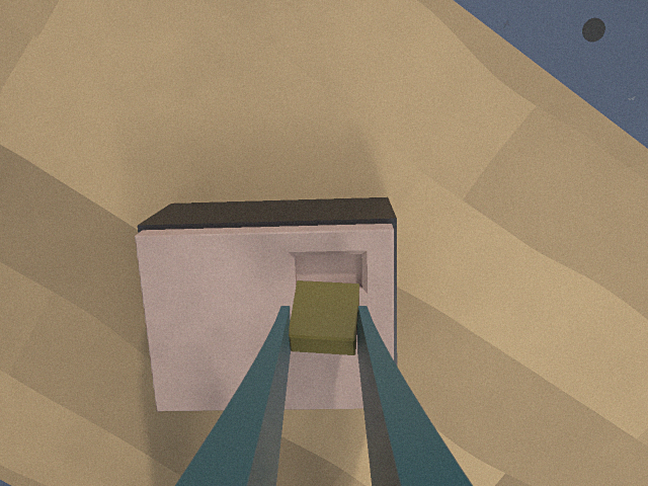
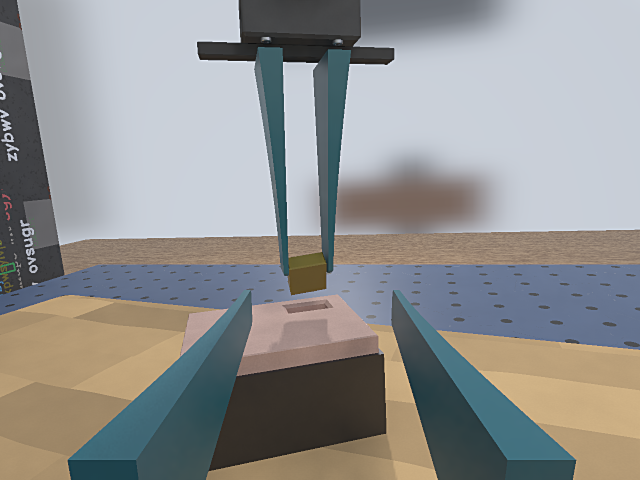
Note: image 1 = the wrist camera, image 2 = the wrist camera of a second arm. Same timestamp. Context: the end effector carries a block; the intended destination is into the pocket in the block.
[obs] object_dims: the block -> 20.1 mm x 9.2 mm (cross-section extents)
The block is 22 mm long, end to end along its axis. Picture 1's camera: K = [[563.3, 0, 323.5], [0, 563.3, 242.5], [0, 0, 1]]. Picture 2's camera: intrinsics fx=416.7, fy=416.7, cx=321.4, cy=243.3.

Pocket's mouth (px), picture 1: [328, 273]
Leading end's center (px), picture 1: [328, 289]
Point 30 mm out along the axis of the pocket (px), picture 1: [325, 305]
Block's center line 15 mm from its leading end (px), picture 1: [324, 328]
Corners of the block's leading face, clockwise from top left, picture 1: [299, 280], [357, 283], [357, 298], [301, 295]
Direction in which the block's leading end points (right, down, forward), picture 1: [0.10, -0.74, 0.67]
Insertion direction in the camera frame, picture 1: [0.03, -0.26, 0.97]
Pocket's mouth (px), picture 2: [307, 306]
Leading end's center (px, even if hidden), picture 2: [307, 286]
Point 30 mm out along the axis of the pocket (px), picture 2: [303, 255]
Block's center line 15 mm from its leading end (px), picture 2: [306, 268]
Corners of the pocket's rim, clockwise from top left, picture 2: [285, 305], [324, 300], [329, 306], [289, 312]
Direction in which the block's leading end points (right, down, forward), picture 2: [0.01, 0.73, 0.69]
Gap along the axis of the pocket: 11.9 mm
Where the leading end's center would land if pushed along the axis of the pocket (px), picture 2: [308, 307]
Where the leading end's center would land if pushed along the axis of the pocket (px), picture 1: [329, 277]
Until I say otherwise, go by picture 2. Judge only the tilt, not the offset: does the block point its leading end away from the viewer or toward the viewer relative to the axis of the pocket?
Away
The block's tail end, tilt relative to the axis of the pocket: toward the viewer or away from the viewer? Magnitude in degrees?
33 degrees toward
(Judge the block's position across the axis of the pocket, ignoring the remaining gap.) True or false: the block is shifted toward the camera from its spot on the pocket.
True
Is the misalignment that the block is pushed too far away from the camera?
No
